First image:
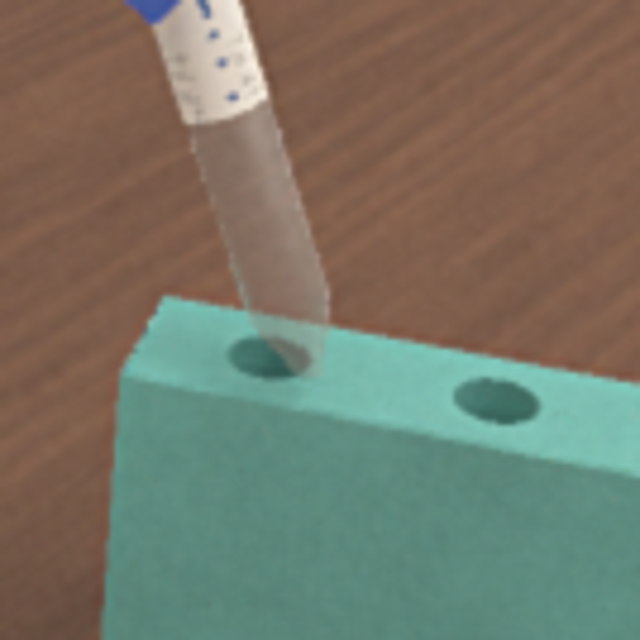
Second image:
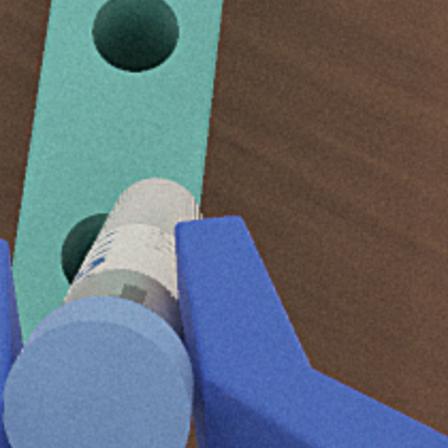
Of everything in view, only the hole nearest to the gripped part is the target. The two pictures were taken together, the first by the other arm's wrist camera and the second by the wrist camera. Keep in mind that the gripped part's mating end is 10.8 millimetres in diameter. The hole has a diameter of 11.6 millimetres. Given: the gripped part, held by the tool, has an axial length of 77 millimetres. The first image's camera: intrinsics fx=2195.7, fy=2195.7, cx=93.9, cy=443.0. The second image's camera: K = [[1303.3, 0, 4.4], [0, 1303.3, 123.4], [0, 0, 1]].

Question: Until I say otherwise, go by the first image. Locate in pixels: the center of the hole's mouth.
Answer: (269, 357)

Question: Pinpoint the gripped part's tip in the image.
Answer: (311, 376)

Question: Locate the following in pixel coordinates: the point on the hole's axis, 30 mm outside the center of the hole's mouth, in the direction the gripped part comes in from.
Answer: (291, 154)

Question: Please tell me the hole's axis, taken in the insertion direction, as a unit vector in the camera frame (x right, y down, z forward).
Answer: [-0.05, 0.84, 0.54]

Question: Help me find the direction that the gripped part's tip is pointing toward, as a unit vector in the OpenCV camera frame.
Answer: [0.32, 0.87, 0.38]

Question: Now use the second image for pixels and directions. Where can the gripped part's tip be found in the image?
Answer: (161, 208)

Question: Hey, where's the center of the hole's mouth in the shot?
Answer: (106, 257)

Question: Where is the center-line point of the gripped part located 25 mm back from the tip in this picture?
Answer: (147, 250)

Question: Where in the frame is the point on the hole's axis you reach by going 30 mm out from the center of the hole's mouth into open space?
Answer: (103, 206)

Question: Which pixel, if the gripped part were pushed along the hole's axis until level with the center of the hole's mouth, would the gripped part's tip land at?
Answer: (160, 211)

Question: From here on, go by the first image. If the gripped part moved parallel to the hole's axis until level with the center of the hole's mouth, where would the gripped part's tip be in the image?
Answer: (309, 389)

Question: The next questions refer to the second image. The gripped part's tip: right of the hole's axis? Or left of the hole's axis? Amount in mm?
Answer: 7.1 mm right

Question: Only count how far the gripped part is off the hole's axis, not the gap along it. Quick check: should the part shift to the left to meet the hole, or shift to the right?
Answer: It should shift to the left.

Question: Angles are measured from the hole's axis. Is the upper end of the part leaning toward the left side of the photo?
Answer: Yes

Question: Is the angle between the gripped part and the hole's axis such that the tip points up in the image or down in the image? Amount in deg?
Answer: 23 degrees up

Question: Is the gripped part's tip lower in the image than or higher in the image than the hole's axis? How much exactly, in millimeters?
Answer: 5.9 mm higher

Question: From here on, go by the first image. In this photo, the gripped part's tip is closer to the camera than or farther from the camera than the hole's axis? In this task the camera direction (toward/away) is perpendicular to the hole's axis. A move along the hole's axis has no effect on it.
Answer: Closer

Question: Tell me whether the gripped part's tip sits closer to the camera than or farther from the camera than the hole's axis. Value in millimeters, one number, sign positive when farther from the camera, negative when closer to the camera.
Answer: -7.1
